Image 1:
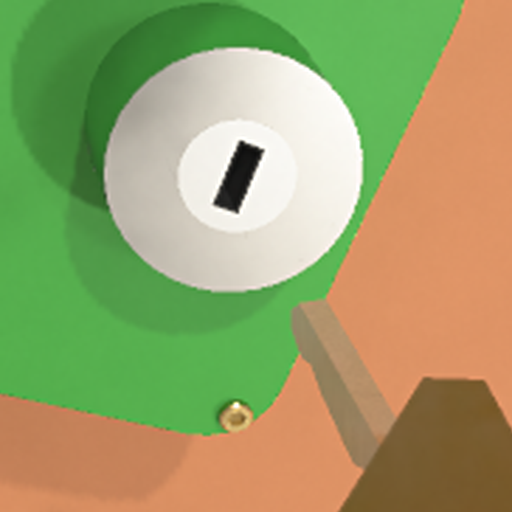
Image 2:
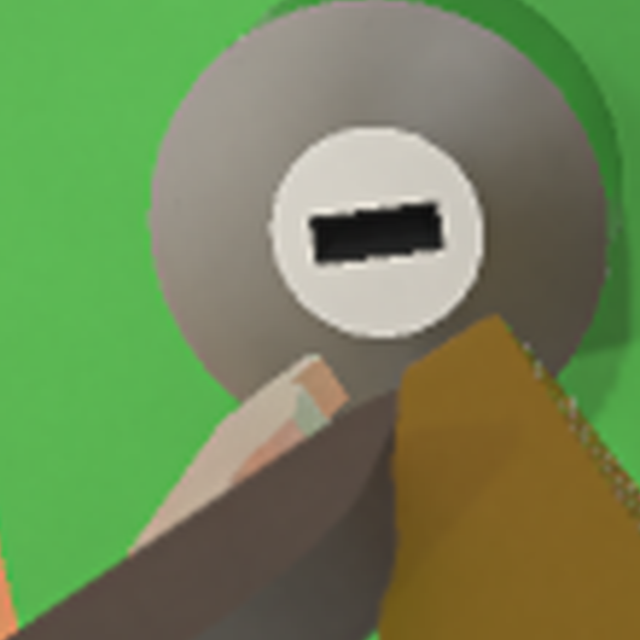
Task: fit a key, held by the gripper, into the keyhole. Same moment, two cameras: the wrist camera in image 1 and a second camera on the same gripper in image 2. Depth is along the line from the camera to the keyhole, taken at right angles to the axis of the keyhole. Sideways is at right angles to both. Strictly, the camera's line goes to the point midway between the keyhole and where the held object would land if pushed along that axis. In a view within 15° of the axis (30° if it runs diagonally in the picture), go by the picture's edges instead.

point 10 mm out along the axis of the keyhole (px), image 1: (259,216)
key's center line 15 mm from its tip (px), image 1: (352,404)
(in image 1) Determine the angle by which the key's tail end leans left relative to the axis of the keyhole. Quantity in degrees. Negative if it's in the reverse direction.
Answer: -1
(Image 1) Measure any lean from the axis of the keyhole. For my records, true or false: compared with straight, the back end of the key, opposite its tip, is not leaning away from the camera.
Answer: False
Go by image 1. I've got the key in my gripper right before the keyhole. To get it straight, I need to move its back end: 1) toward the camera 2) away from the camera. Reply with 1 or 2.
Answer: 1
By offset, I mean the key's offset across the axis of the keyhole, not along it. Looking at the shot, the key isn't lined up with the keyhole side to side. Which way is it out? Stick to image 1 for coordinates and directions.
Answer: Left
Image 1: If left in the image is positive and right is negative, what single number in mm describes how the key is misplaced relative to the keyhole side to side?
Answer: +0.8 mm
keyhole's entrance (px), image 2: (376,233)
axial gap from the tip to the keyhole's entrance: 32.0 mm
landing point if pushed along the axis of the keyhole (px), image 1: (231,179)
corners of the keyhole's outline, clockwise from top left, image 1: (239,139), (265,149), (237,214), (211,205)
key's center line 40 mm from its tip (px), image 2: (158,619)
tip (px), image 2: (304,388)
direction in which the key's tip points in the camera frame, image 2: [0.12, -0.33, 0.94]
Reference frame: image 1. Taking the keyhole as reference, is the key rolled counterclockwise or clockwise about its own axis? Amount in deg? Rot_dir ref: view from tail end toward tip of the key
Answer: counterclockwise, 26°
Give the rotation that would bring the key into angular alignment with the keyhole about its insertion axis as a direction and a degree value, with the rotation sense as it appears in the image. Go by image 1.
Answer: clockwise 26 deg
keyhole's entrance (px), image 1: (238,177)
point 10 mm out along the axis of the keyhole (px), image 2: (353,273)
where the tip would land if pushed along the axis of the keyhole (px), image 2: (386,242)
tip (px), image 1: (304,318)
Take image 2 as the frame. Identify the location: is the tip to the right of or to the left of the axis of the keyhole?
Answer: right
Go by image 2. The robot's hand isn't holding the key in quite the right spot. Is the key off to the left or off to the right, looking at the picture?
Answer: It's off to the right.
